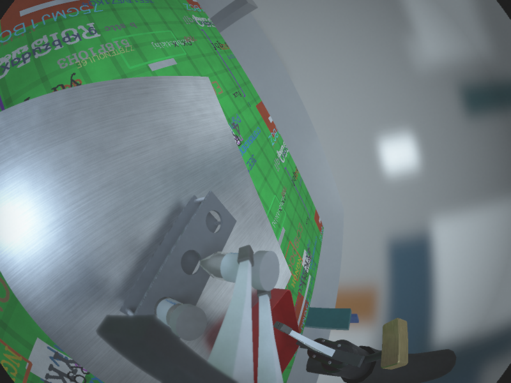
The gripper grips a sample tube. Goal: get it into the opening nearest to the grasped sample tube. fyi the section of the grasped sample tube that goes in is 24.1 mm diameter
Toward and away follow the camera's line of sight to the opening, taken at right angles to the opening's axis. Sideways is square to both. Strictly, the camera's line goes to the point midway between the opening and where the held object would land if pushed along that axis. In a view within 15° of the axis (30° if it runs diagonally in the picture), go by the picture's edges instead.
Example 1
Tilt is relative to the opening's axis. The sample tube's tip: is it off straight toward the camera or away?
Toward, by 3°.
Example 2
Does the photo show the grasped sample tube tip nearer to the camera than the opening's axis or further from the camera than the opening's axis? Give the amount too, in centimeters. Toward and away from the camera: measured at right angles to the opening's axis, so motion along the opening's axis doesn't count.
0.10 cm further
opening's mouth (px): (191, 262)
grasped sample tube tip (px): (201, 263)
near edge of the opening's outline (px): (181, 260)
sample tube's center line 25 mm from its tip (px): (221, 266)
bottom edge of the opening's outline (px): (190, 275)
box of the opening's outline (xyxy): [180, 249, 201, 275]
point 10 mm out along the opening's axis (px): (197, 263)
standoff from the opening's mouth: 1.47 cm
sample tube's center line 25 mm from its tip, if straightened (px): (220, 265)
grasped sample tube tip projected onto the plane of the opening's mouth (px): (192, 261)
